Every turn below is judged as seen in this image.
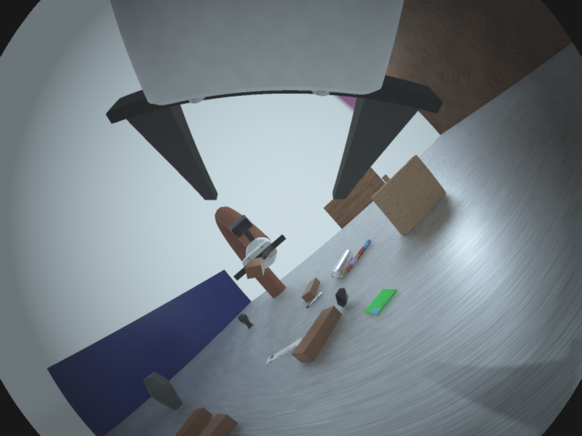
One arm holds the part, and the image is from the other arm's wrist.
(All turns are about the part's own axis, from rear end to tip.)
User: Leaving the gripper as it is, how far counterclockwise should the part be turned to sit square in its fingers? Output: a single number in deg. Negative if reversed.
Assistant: +29
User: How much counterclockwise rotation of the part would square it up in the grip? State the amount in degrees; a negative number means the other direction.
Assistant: +29
